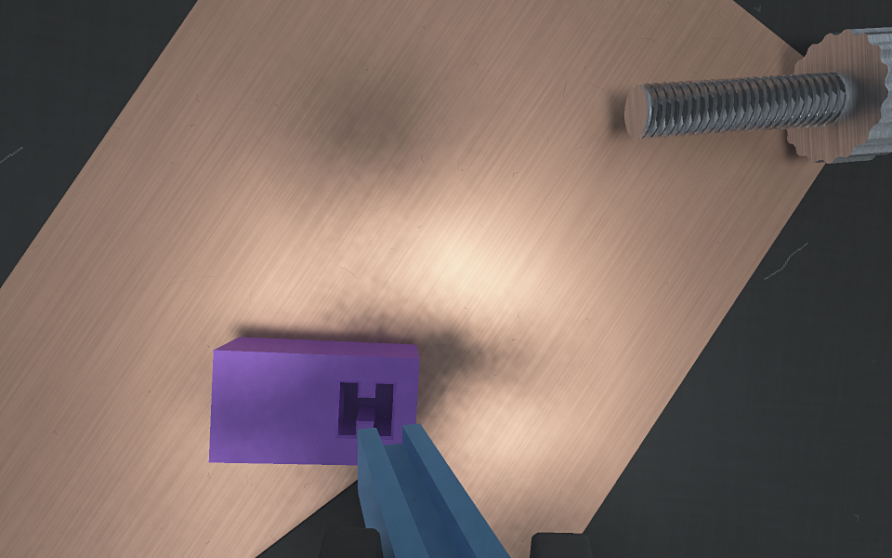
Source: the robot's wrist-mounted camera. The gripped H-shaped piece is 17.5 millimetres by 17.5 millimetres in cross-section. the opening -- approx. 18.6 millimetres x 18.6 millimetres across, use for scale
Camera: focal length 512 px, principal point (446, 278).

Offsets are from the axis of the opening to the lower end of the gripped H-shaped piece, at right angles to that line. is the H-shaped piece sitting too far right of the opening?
yes
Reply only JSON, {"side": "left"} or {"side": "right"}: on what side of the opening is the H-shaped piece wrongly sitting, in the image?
{"side": "right"}
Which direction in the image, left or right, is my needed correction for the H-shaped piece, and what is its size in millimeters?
Left, 8.9 mm
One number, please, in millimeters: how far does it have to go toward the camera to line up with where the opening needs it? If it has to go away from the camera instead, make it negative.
+0.8 mm
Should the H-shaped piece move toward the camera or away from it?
toward
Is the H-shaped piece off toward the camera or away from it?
away
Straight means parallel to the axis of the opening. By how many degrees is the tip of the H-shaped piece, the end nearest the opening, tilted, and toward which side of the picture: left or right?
10° to the left
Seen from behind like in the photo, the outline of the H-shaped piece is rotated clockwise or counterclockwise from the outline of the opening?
counterclockwise
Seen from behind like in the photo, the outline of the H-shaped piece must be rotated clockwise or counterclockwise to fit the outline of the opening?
clockwise
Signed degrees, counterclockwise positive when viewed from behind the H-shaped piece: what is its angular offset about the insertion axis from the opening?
+4
